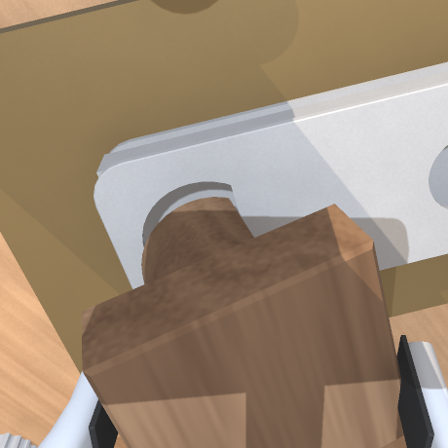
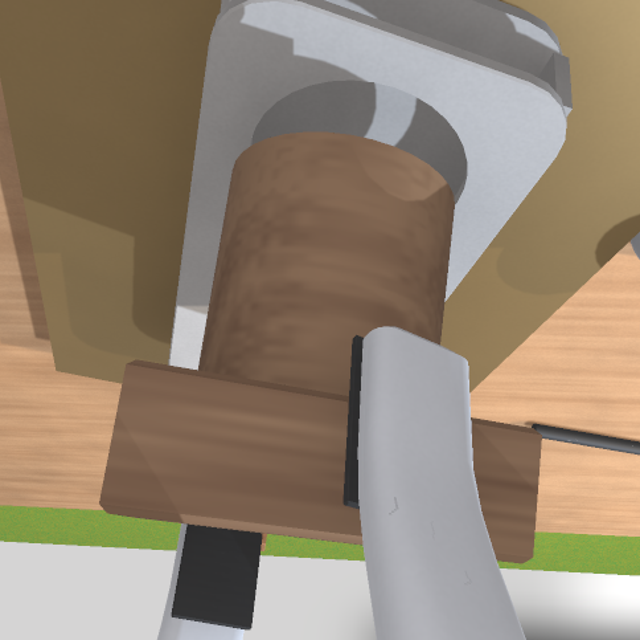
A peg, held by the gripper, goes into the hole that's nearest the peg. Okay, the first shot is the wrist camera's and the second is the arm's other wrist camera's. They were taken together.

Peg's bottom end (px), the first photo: [209, 257]
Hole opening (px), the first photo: [208, 238]
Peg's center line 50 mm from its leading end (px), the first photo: [260, 371]
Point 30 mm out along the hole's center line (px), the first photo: [207, 302]
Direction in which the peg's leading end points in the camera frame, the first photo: [-0.34, -0.35, 0.87]
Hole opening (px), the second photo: [358, 172]
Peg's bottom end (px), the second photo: [344, 197]
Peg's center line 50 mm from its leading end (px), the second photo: [306, 470]
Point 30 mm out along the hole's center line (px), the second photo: [344, 307]
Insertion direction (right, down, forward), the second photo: [0.07, -0.90, 0.43]
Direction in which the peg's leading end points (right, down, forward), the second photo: [0.12, -0.97, 0.19]
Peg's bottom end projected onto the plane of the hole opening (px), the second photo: [347, 167]
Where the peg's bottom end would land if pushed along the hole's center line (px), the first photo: [209, 244]
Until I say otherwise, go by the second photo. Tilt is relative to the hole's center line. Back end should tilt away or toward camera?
toward
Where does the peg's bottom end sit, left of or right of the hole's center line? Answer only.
Left
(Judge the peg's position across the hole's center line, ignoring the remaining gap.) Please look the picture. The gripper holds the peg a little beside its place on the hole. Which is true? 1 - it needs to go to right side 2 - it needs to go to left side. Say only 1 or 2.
1
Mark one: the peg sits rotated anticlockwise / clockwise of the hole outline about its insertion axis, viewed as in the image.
anticlockwise
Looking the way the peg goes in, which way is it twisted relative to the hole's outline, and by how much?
Counterclockwise, 1.6°
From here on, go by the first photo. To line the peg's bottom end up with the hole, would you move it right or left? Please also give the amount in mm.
Left, 0.4 mm
